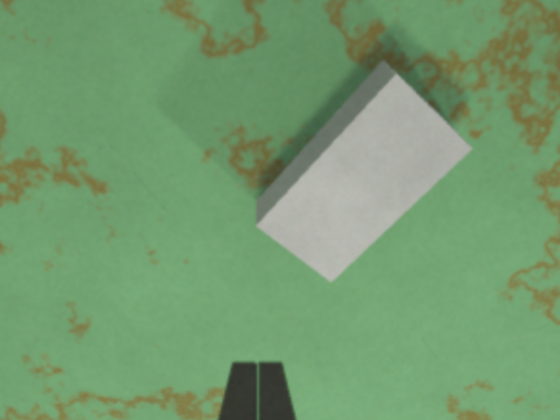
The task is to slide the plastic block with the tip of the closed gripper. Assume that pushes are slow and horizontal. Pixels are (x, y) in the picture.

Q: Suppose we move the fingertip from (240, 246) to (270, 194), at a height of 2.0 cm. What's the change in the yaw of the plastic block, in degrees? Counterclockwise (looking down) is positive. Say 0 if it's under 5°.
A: -15
